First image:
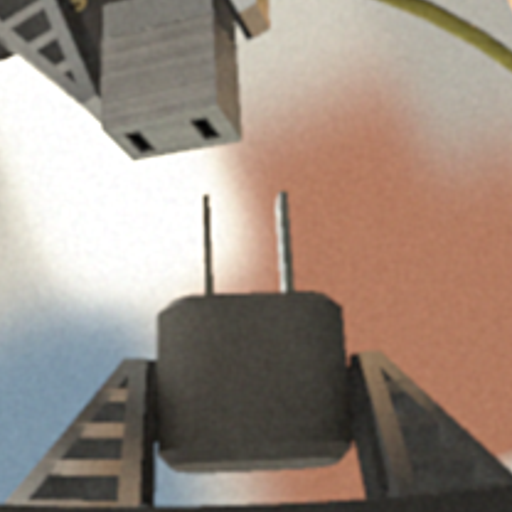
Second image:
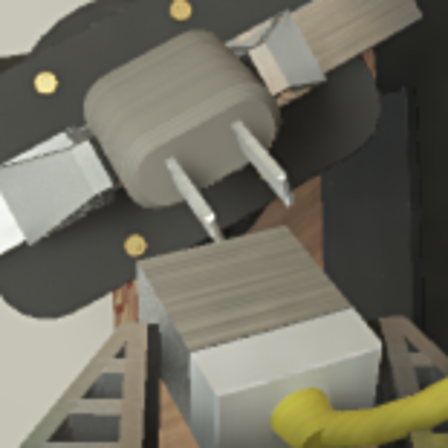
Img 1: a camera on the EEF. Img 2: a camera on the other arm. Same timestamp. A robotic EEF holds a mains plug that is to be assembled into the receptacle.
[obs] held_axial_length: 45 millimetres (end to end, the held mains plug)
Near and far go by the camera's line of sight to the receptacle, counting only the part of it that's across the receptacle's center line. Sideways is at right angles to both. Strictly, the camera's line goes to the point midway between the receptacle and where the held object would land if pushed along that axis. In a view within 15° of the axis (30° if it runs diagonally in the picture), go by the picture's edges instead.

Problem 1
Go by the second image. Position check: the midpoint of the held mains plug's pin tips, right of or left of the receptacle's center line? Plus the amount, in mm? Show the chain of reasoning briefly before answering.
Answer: Leading end at [252, 211], receptacle at [212, 283]
Gap along the axis ≈ 15.4 mm
Pushed straight in, it lands at [296, 267]
Its miss has a component of 77.0 px right
Scale that way ≈ 7.03 px/mm
Offset = 77.0 / 7.03 = 11.0 mm
Answer: right, 11.0 mm

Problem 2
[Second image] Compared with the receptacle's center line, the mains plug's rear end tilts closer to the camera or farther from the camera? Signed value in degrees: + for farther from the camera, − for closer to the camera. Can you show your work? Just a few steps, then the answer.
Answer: Leading end at [252, 211]
30 mm back along its center line: [182, 120]
If it were straight, that would be at [182, 122]
The difference has a component of 1.4 px closer to the camera
At about 4.58 px/mm, that's 1.4 / 4.58 = 0.3 mm
Its rear end leans asin(0.3 / 30) = 1° that way, so its leading end points farther from the camera
Answer: -1

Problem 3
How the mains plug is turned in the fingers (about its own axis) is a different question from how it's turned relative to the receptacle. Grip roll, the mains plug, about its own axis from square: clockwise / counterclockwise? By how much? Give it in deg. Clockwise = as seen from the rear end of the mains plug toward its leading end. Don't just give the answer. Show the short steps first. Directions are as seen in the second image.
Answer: Across its leading end, its midline runs from [212, 234] to [291, 189]
Square in the fingers, that would run from [212, 234] to [291, 189]
So it's rolled about 0°
Answer: 0 degrees

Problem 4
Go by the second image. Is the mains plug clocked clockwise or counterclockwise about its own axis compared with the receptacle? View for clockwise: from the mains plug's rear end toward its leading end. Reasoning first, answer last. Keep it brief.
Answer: Across its leading end, its midline runs from [212, 234] to [291, 189]
Matched to the receptacle, that would run from [210, 221] to [293, 201]
So it's rolled about 21° clockwise
Answer: clockwise

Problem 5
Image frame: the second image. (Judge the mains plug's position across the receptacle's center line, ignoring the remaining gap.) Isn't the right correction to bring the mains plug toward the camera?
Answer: Yes

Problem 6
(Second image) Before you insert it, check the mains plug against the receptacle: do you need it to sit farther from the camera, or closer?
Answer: Closer
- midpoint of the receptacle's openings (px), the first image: [172, 135]
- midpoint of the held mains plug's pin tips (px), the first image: [243, 199]
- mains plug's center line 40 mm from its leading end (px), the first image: [254, 437]
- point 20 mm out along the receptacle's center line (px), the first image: [173, 238]
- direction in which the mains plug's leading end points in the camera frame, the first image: [-0.01, -0.87, 0.49]
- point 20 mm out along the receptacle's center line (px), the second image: [163, 208]
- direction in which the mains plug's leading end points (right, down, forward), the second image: [0.36, 0.40, -0.85]
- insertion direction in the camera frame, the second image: [0.36, 0.39, -0.85]
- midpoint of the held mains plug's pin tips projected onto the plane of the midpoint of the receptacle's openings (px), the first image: [239, 118]

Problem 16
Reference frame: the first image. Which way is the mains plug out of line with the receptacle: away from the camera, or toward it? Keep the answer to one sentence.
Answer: It is out of line toward the camera.
